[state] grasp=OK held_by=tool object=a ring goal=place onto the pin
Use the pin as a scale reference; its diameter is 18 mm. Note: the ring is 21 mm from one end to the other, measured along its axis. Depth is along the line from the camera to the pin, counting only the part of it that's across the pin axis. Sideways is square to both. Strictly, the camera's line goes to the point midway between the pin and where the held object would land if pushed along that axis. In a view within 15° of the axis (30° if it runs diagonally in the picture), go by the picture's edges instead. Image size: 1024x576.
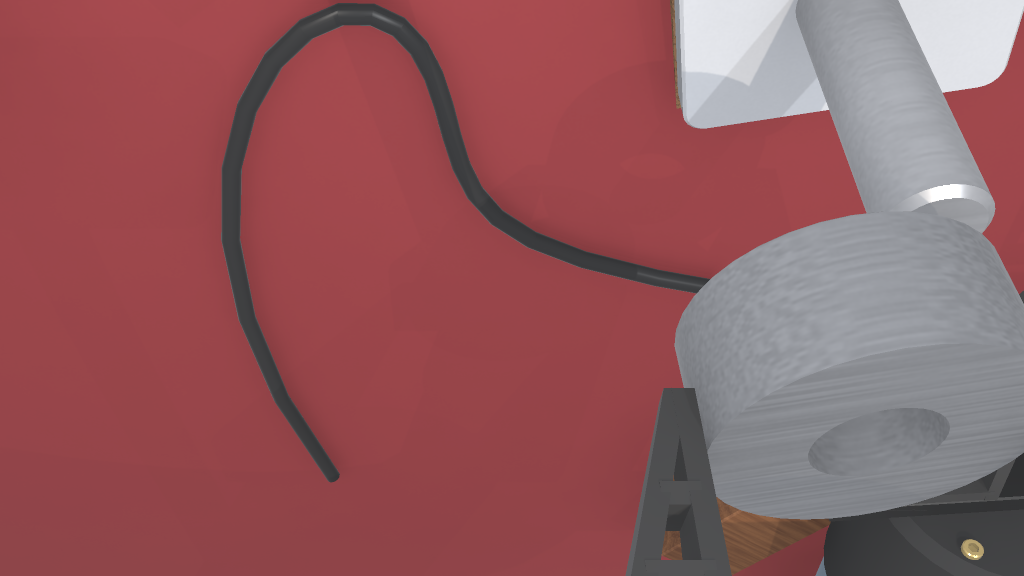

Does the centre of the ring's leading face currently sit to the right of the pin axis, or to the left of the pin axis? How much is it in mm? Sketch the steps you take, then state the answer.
Leading end at [833, 318], pin at [937, 230]
Gap along the axis ≈ 14.2 mm
Pushed straight on, it lands at [811, 246]
Its miss has a component of 124.4 px to the left
Scale that way ≈ 6.74 px/mm
Offset = 124.4 / 6.74 = 18.5 mm
=> Left, 18.5 mm
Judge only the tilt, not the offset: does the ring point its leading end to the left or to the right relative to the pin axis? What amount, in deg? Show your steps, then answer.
Leading end at [833, 318]
20 mm back along its center line: [875, 435]
If it were straight, that would be at [869, 436]
The difference has a component of 5.5 px to the right
At about 7.61 px/mm, that's 5.5 / 7.61 = 0.7 mm
Its back end leans asin(0.7 / 20) = 2° that way, so its leading end points to the left
=> Left, 2°
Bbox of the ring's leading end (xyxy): [675, 210, 1000, 401]
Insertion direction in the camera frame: [-0.04, -0.79, 0.61]
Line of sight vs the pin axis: 54°
